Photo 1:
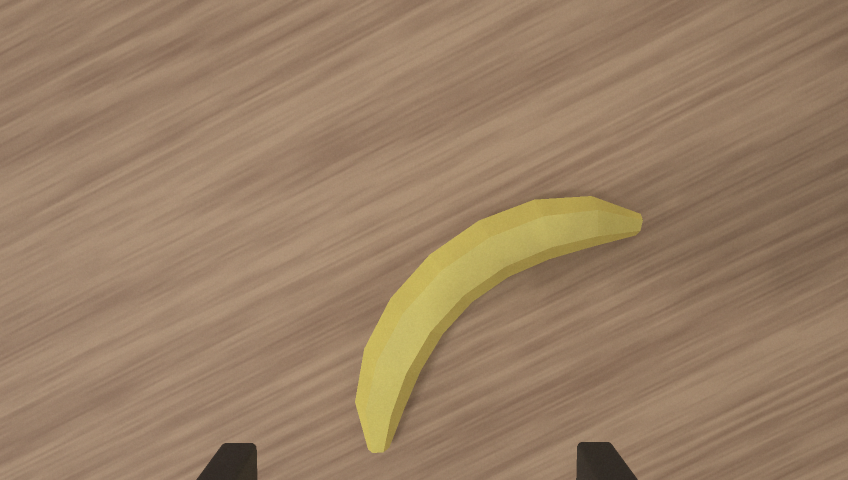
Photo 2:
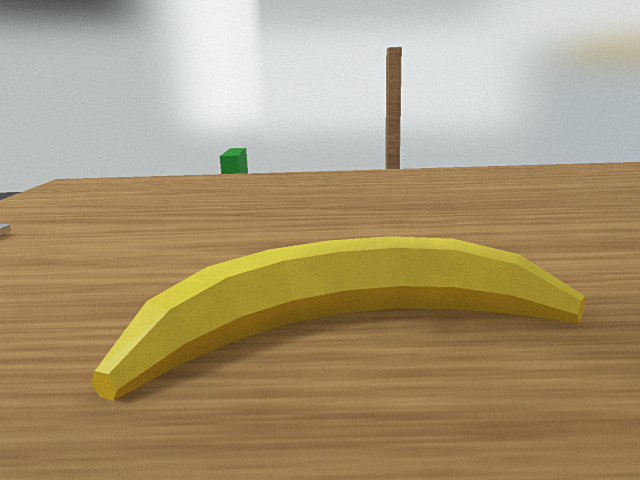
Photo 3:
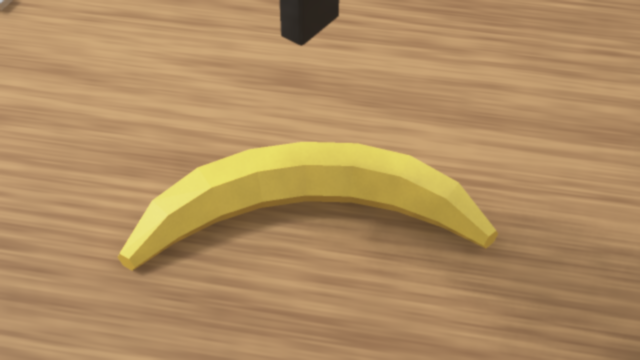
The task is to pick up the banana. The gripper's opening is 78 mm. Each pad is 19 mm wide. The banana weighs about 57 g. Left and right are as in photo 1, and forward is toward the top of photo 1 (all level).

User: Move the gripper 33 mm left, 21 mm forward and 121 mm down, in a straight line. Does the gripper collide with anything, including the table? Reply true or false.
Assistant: true

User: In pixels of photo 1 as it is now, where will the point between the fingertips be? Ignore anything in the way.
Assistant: [341, 298]
